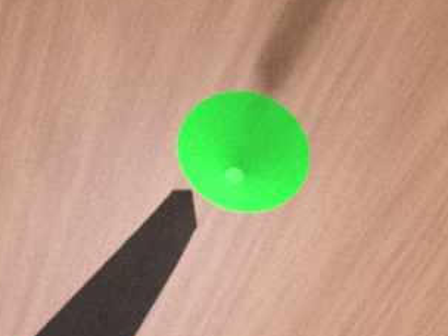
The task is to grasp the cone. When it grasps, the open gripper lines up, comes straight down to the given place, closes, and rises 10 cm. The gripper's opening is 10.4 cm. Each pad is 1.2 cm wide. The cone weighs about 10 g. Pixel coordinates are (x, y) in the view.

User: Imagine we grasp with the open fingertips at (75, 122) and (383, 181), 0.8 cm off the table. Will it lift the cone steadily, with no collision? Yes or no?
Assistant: No
